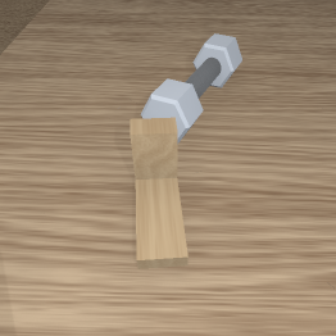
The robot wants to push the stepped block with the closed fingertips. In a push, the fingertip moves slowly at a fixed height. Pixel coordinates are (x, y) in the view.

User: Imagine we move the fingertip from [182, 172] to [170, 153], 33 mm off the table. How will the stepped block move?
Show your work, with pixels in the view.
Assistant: In the view, it goes mostly up.
The center of mass is at [156, 182]. Projected to the push's height, it's at [156, 168].
The push's line passes right of the center of mass.
Pushing up, right of the center of mass, turns it counterclockwise.
Answer: It slides, and turns counterclockwise by about 15° (seen from above).
